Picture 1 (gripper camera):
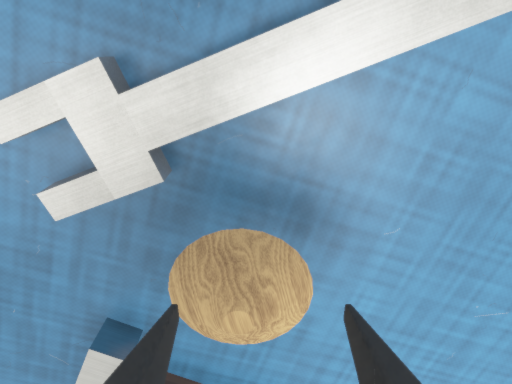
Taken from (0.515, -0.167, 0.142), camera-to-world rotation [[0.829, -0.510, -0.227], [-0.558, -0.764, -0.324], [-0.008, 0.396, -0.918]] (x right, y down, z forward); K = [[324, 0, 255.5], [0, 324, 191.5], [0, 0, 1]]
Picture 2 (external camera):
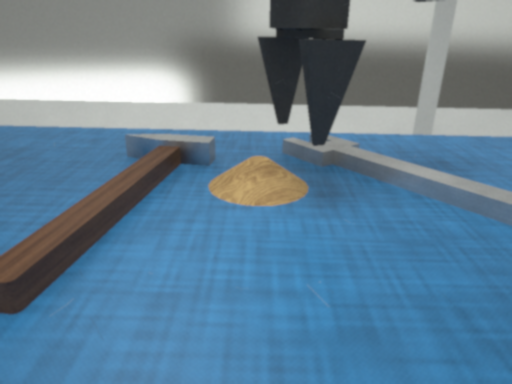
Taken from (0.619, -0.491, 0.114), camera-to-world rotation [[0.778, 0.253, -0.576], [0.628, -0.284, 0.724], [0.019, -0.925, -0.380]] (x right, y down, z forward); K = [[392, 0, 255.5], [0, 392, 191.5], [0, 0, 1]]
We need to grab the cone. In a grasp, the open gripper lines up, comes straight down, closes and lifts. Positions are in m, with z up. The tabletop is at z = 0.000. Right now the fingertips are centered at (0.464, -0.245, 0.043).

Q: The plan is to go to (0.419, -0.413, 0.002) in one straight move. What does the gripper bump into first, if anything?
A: The hammer
